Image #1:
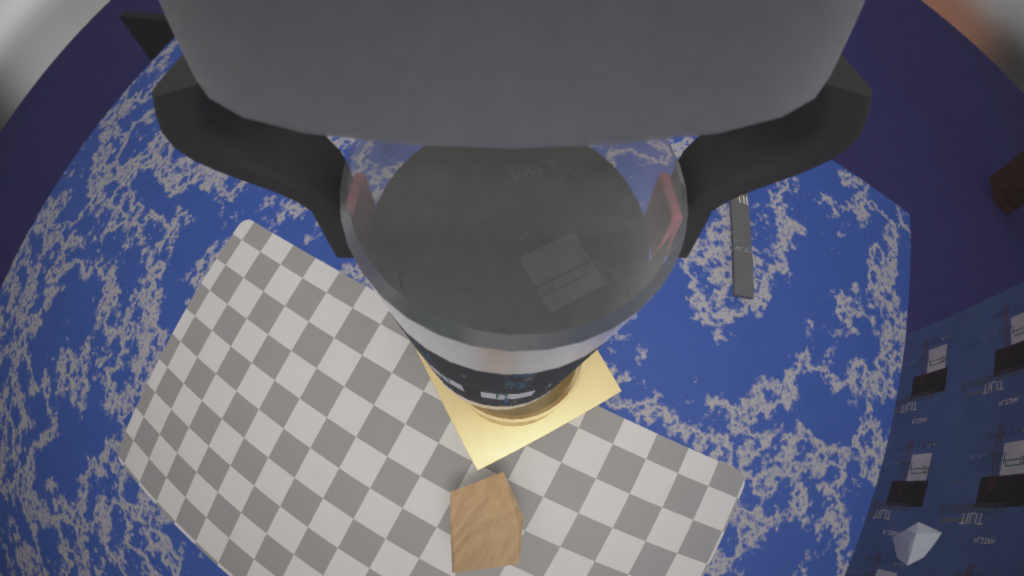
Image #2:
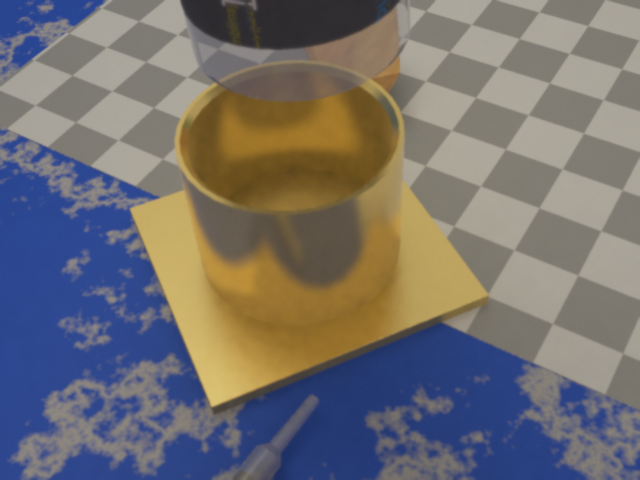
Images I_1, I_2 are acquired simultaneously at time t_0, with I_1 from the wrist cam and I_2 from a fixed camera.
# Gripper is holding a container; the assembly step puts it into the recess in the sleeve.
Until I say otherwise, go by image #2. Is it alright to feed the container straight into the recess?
Not yet. Swing the container's back end 2.8° to the right, pivoting on its bottom. Shift the container 6 mm to the left. Then push it straight in.
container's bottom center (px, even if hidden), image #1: [500, 336]
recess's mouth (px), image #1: [513, 349]
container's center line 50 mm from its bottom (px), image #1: [503, 298]
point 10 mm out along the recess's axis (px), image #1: [513, 345]
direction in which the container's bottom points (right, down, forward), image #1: [-0.05, 0.34, 0.94]
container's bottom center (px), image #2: [301, 36]
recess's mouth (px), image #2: [289, 130]
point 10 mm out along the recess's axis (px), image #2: [286, 106]
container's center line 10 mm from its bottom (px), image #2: [297, 6]
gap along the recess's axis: 35 mm
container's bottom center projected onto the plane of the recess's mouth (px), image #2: [308, 127]
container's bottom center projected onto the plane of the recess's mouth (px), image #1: [501, 352]
